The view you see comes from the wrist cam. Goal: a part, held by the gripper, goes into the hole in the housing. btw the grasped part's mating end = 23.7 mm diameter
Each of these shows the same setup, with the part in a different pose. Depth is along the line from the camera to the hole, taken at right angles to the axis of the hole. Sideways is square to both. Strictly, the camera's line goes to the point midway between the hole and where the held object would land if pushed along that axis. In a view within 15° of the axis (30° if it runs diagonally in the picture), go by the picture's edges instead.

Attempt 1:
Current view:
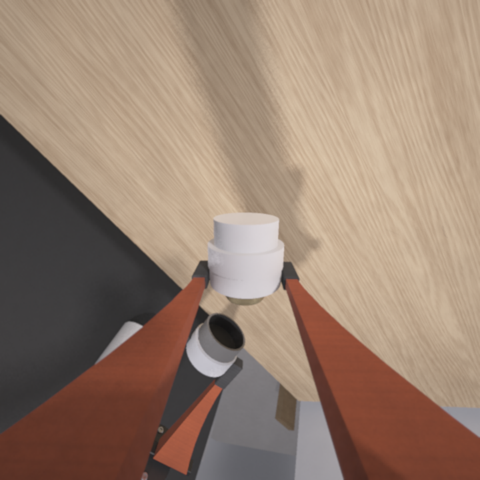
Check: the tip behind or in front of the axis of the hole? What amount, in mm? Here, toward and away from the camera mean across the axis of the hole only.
In front, 4 mm
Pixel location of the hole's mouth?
(226, 330)
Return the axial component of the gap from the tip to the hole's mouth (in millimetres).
29 mm

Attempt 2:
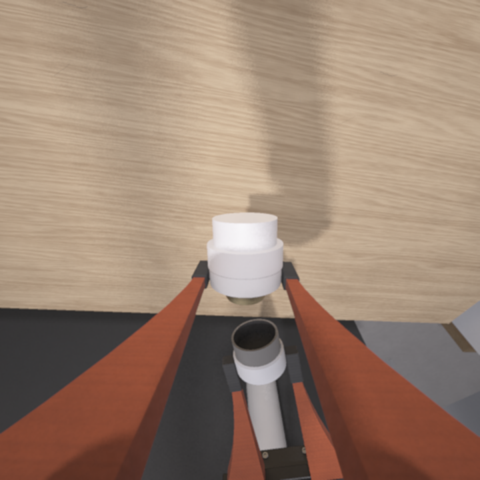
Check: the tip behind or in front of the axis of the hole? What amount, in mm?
Behind, 1 mm
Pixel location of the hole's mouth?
(254, 333)
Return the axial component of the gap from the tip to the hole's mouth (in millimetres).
27 mm

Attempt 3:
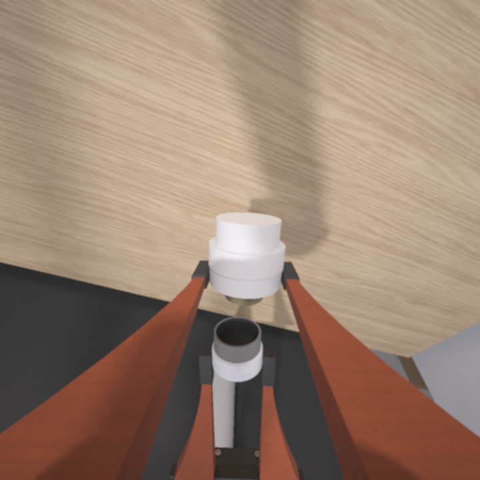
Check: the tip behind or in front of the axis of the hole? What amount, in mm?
0 mm
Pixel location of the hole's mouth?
(237, 330)
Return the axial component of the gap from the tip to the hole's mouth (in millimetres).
24 mm

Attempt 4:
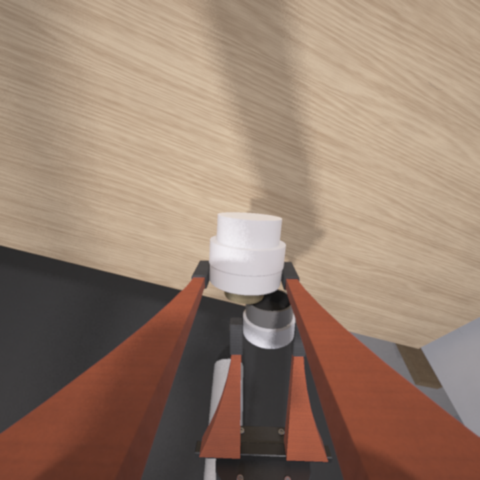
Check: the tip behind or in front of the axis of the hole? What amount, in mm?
In front, 6 mm
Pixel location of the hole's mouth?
(269, 298)
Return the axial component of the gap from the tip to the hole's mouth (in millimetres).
5 mm

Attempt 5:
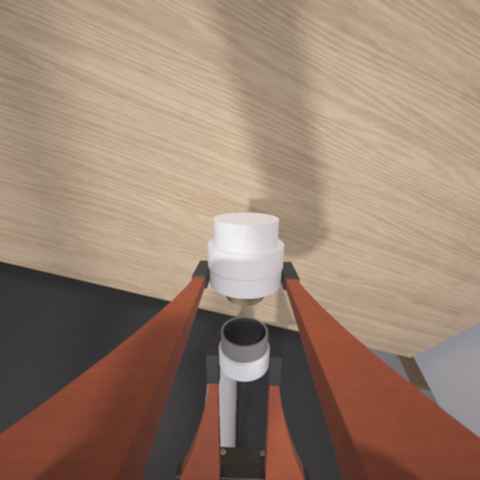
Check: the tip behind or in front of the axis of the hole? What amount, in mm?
0 mm
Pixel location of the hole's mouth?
(244, 330)
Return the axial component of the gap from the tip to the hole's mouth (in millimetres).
25 mm

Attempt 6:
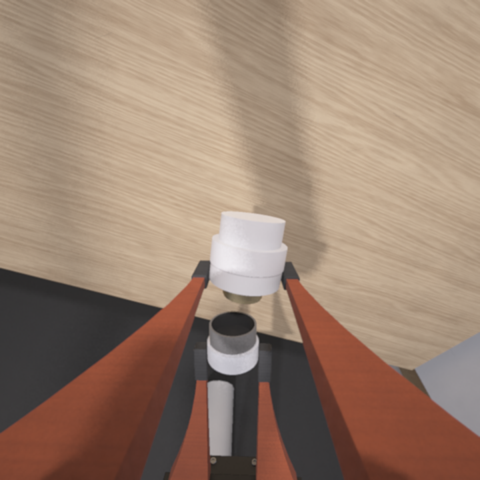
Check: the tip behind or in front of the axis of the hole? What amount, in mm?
In front, 2 mm
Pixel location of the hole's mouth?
(233, 323)
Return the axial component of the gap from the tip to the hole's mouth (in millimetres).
20 mm

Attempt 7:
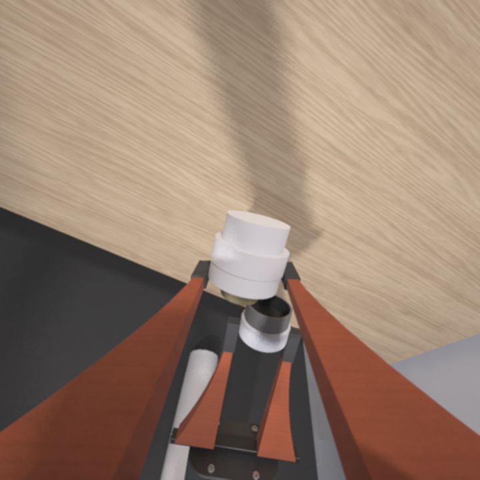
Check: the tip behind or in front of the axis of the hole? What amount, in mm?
In front, 11 mm
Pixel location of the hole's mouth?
(269, 304)
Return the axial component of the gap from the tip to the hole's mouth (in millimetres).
8 mm

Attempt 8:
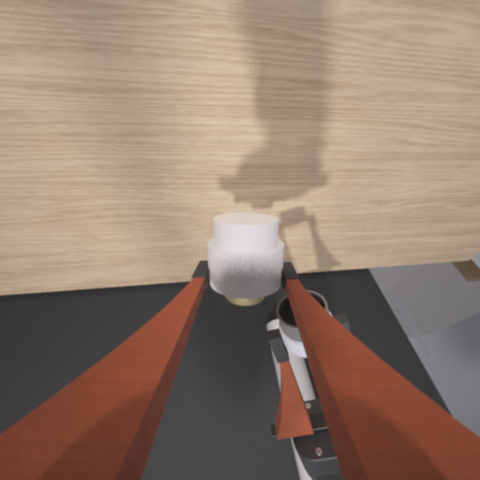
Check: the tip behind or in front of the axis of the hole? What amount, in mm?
Behind, 10 mm
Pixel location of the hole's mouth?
(301, 307)
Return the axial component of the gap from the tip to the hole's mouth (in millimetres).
14 mm
